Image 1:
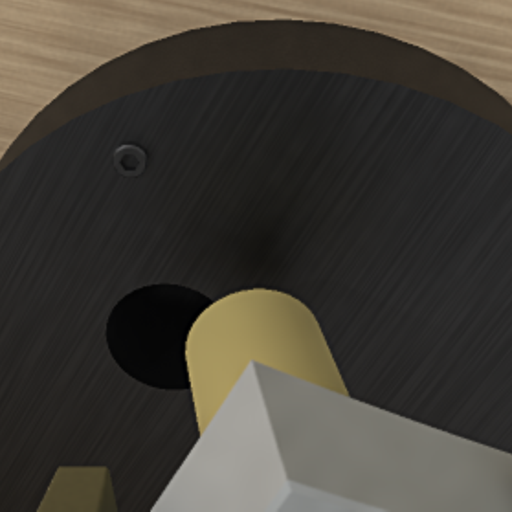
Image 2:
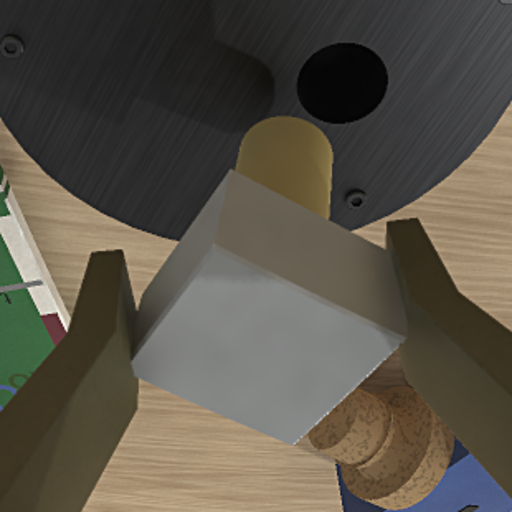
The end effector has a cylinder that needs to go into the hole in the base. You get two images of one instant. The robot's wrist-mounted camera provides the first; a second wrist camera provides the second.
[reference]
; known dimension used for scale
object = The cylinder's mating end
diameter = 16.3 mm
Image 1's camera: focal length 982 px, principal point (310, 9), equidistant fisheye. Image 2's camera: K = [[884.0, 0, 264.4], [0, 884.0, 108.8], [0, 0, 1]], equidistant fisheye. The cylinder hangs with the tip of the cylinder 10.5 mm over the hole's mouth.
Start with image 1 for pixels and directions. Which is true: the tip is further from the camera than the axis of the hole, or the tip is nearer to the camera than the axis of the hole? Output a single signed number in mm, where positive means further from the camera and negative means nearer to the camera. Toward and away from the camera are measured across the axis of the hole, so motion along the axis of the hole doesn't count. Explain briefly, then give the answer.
Image 1: tip at (251, 340), hole at (169, 338)
Image 2: tip at (286, 149), hole at (342, 84)
Let g be the gap along the axis, d the offset away from image 1's camera, and s the offset to the right in image 1
s ≈ 10.4 mm
In image 1 it looks -1.6 mm out along the axis: 0.55 g + 0.83 d - 0.06 s = -1.6
In image 2 it looks 8.0 mm out along the axis: 0.51 g - 0.79 d - 0.36 s = 8.0
Solving: g = 10.5 mm, d = -8.1 mm
So: -8.1

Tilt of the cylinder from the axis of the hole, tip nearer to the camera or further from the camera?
Further

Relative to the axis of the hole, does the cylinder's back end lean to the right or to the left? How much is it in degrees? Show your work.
Tip at (251, 340)
30 mm back along its center line: (300, 499)
If it were straight, that would be at (245, 506)
The difference has a component of 54.3 px to the right
At about 10.62 px/mm, that's 54.3 / 10.62 = 5.1 mm
Its back end leans asin(5.1 / 30) = 10° that way, so its tip points to the left
So: 10° right

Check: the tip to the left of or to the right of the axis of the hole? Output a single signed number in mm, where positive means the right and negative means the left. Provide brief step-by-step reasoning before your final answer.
Tip at (251, 340), hole at (169, 338)
Gap along the axis ≈ 10.5 mm
Pushed straight in, it lands at (253, 296)
Its miss has a component of 79.0 px to the right
Scale that way ≈ 7.63 px/mm
Offset = 79.0 / 7.63 = 10.4 mm
So: 10.4
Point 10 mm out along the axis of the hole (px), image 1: (161, 381)
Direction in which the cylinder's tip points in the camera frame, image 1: [-0.21, -0.22, 0.95]
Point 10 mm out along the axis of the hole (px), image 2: (351, 112)
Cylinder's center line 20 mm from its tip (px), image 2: (277, 220)
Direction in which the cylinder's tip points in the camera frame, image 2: [0.10, -0.52, 0.85]
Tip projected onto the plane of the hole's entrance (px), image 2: (281, 118)

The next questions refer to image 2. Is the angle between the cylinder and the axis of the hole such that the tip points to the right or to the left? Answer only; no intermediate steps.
Right

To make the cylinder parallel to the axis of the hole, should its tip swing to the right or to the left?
Left
